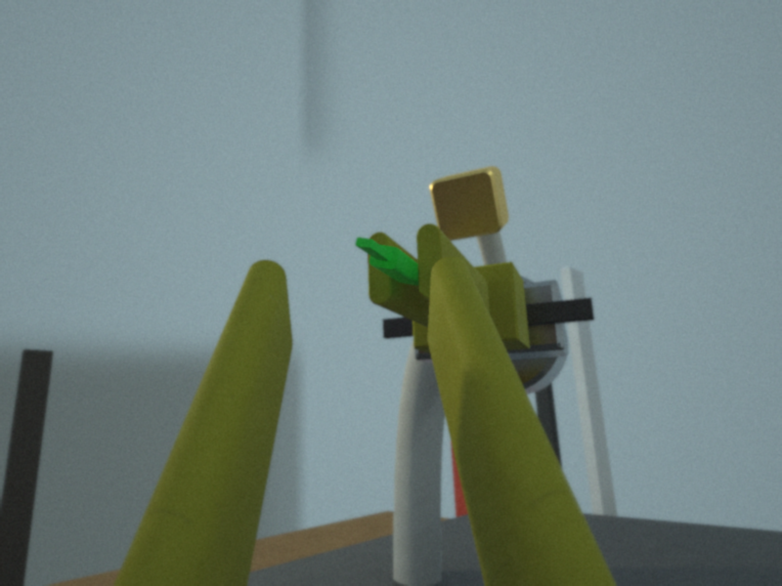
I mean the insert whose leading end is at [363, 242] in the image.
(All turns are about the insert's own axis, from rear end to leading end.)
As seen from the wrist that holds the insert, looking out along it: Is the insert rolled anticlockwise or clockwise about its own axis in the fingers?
anticlockwise
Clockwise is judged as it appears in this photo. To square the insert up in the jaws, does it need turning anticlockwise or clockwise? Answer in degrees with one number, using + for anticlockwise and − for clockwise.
17
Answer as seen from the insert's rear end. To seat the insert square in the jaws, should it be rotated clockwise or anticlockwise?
clockwise
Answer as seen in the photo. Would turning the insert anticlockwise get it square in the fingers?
yes
